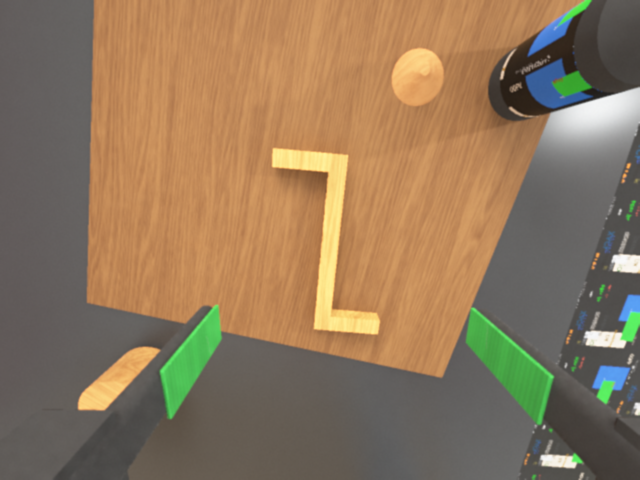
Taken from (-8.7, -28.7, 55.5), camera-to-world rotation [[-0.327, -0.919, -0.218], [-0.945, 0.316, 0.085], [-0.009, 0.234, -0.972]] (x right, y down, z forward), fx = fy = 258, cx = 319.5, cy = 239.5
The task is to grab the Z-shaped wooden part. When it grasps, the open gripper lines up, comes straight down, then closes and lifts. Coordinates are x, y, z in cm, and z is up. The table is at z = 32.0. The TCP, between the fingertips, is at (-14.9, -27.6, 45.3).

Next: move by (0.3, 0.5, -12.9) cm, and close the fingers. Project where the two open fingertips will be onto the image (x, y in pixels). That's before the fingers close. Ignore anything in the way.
(267, 245) and (385, 246)

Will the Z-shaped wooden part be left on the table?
No.

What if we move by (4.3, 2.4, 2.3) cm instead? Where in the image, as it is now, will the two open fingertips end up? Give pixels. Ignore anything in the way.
(71, 269) and (405, 273)

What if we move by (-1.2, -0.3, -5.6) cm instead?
(264, 291) and (429, 293)
